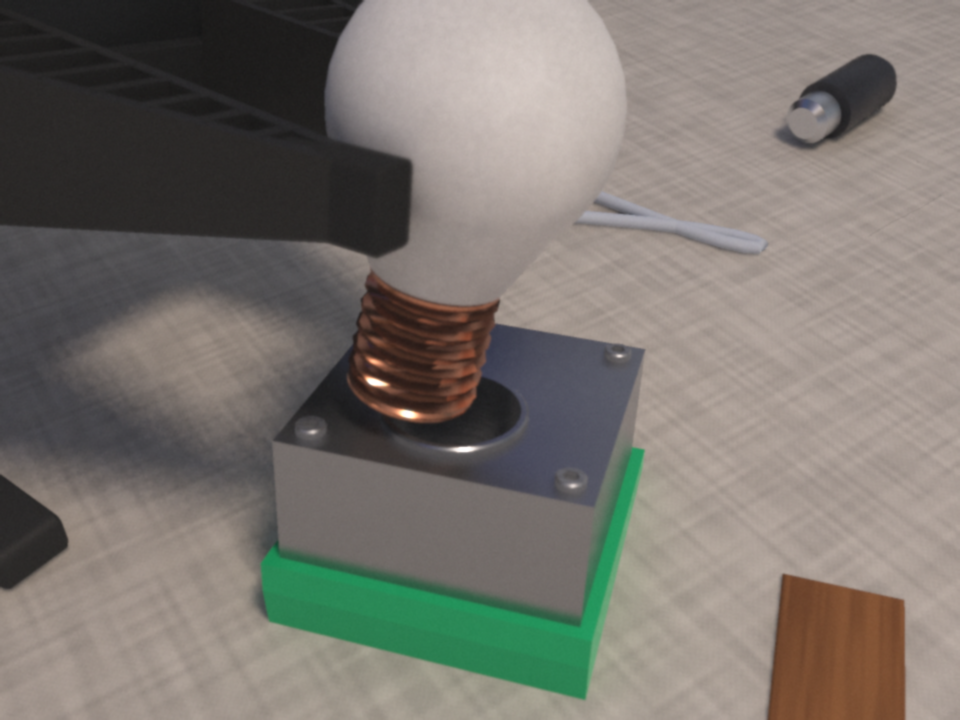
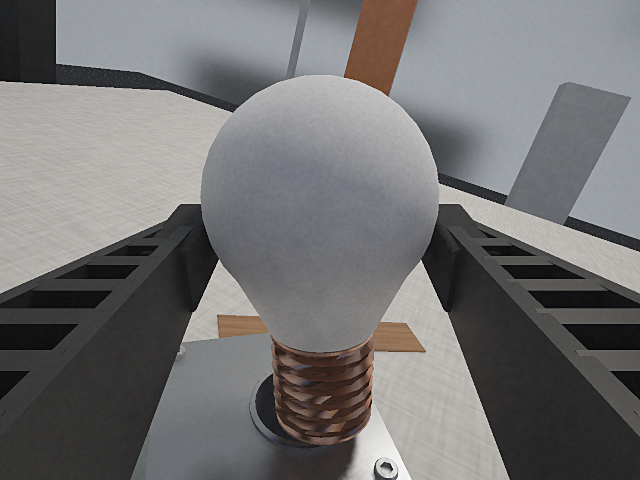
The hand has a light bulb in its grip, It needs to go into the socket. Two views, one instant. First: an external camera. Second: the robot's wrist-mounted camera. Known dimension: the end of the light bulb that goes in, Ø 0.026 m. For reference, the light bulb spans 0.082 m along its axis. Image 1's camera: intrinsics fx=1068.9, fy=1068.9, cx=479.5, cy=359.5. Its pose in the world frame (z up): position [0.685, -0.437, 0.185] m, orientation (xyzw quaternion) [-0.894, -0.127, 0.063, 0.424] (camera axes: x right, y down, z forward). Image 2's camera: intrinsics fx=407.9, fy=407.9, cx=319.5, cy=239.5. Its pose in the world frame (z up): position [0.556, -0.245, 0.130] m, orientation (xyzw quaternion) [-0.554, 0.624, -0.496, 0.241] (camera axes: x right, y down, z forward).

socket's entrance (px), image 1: [454, 406]
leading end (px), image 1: [409, 388]
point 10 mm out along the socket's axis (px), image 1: [455, 363]
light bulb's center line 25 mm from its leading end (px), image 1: [436, 275]
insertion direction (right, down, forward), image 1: [-0.04, 0.87, 0.50]
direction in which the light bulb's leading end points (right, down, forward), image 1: [-0.23, 0.85, 0.48]
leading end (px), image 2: [323, 410]
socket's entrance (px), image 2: [302, 400]
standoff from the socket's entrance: 4.5 mm
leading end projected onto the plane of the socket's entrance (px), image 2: [322, 421]
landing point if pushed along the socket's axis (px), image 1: [409, 407]
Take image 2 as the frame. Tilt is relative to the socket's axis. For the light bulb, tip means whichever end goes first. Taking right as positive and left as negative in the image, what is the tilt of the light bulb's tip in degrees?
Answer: 7°
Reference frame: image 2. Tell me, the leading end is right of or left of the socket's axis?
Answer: right
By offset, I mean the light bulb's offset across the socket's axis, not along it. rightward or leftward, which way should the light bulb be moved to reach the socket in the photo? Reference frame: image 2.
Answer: leftward
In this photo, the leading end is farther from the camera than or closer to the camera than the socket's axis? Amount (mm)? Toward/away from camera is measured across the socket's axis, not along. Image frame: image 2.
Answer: 6.5 mm closer
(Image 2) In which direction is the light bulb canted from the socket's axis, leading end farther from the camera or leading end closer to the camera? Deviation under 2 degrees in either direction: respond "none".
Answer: closer
